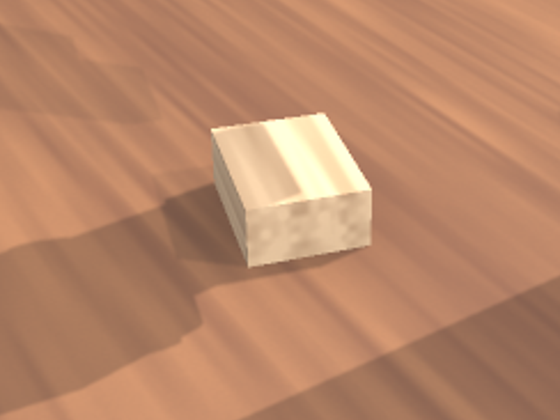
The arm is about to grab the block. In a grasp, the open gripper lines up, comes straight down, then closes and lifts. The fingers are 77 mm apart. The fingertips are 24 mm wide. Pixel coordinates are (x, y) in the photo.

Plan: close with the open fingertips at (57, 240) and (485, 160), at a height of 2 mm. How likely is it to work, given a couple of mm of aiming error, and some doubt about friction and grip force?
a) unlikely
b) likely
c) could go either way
b
